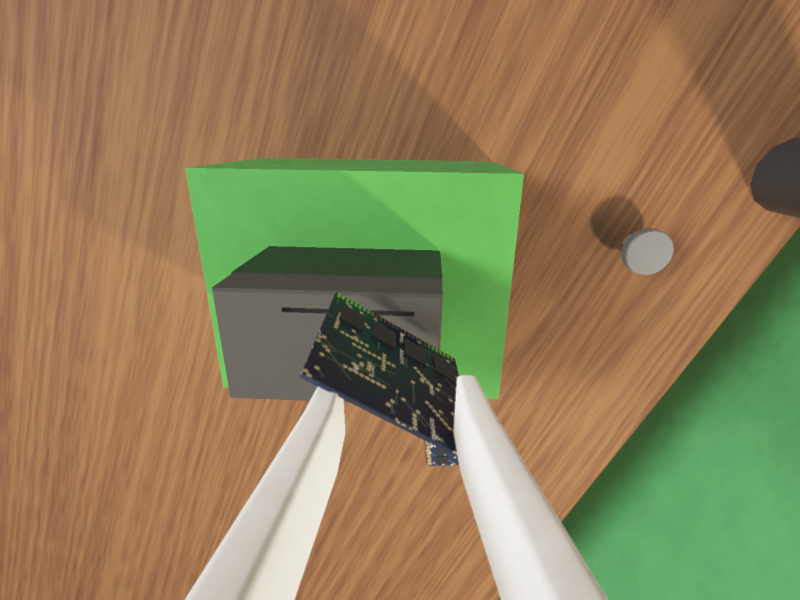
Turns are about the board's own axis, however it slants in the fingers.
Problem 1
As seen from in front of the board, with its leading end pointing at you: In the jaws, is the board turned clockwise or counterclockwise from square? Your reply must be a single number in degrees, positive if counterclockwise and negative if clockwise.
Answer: 31
